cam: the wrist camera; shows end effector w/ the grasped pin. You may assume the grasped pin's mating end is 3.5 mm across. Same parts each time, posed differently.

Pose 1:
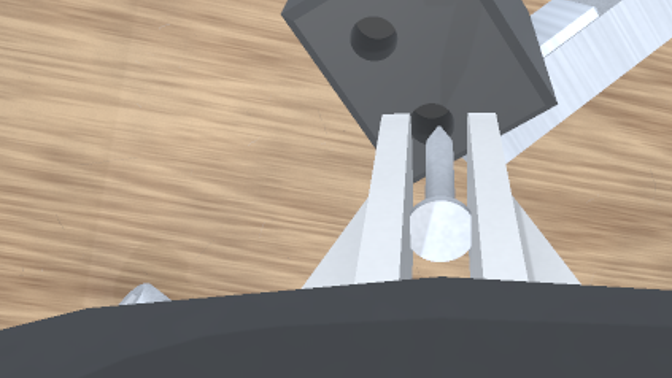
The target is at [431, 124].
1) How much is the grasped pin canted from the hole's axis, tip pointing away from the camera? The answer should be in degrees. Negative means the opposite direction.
0
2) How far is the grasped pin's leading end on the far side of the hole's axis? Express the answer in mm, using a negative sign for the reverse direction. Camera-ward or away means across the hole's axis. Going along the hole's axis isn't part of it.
0
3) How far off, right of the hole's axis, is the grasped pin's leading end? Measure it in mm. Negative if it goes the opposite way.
1
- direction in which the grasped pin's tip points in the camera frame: [-0.01, -0.34, 0.94]

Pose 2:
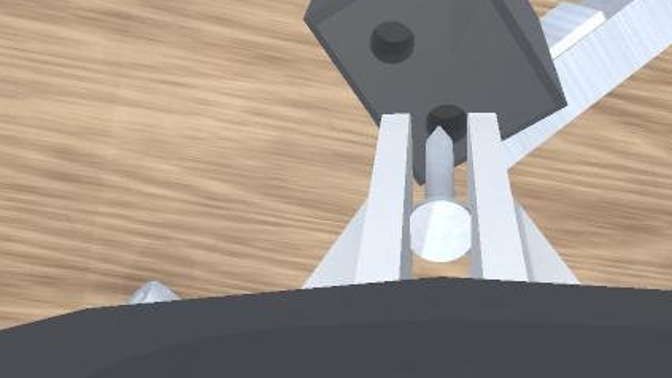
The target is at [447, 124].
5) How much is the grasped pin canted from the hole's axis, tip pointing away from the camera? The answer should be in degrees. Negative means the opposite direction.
0
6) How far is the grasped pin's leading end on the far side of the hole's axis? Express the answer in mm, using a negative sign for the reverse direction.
-3
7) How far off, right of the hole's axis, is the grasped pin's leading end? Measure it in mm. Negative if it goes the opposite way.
-1
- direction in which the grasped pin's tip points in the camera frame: [-0.01, -0.34, 0.94]

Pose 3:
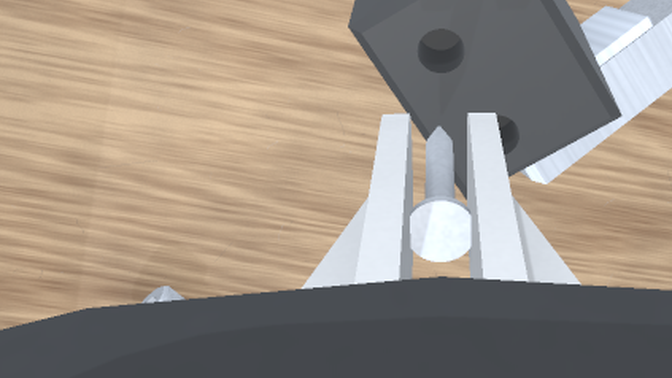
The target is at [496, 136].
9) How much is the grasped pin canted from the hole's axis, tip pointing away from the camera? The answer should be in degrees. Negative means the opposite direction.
0
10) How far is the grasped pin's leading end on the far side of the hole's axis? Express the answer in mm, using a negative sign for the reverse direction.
-3
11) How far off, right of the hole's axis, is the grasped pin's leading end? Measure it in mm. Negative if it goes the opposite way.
-8
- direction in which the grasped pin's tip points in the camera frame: [-0.01, -0.34, 0.94]

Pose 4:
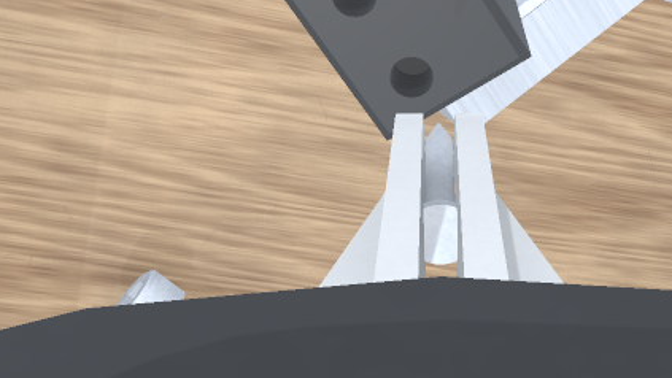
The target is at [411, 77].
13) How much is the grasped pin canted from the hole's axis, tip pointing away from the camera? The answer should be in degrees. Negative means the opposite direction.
-2
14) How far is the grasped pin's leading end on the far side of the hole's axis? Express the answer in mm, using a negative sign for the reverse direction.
3
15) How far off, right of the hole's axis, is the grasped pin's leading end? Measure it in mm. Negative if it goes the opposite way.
4
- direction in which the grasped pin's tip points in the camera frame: [-0.01, -0.37, 0.93]

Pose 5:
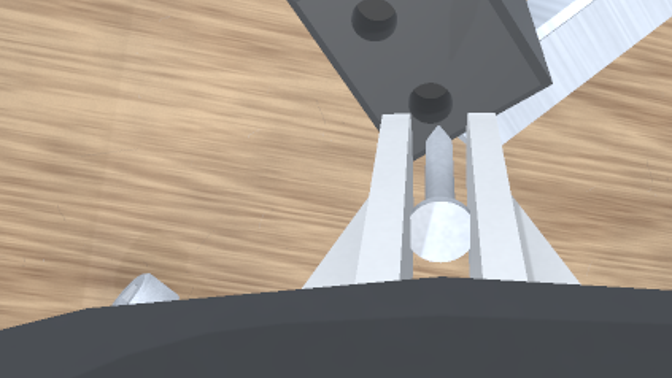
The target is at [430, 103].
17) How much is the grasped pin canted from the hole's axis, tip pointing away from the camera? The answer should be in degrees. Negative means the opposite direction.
0
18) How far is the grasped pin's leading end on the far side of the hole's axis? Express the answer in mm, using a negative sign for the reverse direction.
1
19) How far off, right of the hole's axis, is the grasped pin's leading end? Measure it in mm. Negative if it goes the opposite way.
1
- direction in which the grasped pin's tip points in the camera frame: [-0.01, -0.34, 0.94]

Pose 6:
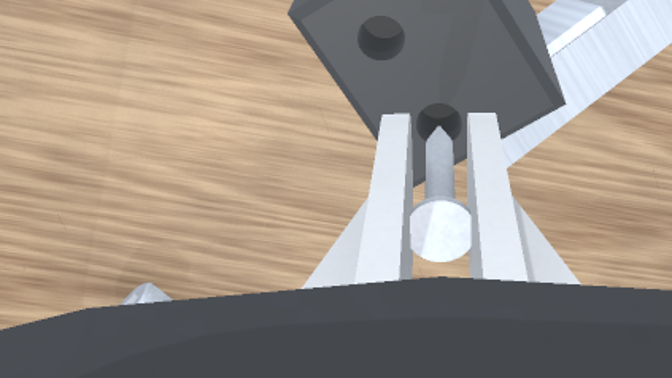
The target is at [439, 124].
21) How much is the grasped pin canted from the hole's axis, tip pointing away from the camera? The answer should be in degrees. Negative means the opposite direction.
0
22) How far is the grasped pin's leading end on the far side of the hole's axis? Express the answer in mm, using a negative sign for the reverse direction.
0
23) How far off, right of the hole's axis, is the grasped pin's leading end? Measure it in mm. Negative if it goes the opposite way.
0
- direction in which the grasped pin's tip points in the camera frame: [-0.01, -0.34, 0.94]

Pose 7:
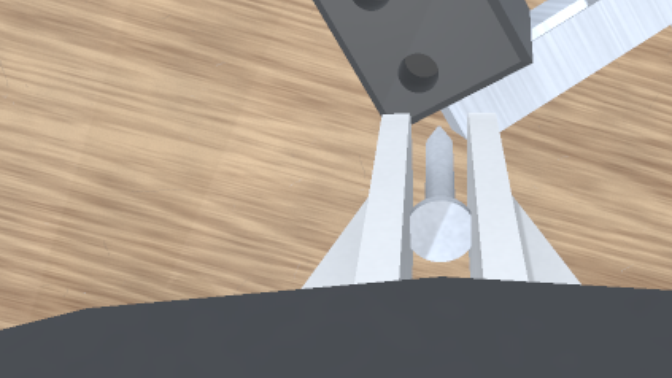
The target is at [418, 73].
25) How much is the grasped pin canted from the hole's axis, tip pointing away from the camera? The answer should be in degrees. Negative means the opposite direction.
-5
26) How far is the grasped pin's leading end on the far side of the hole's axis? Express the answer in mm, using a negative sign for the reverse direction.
1
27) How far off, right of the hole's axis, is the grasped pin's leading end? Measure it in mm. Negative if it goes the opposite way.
5
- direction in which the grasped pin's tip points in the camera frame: [-0.01, -0.34, 0.94]

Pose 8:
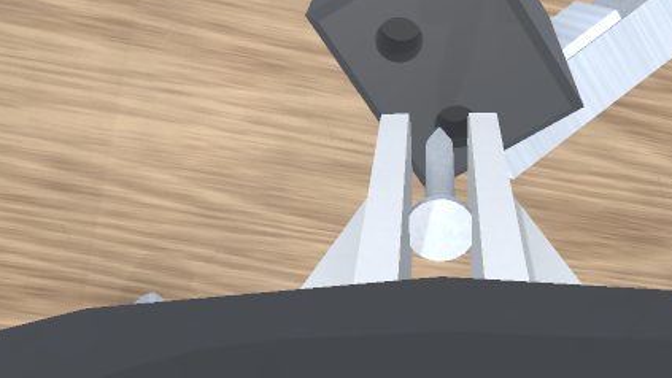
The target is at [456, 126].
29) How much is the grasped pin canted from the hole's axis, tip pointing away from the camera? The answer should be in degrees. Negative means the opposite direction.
0
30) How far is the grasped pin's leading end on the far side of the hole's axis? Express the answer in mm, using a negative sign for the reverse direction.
0
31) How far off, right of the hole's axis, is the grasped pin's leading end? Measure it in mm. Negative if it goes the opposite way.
-2
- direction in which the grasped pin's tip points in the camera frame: [-0.01, -0.33, 0.95]
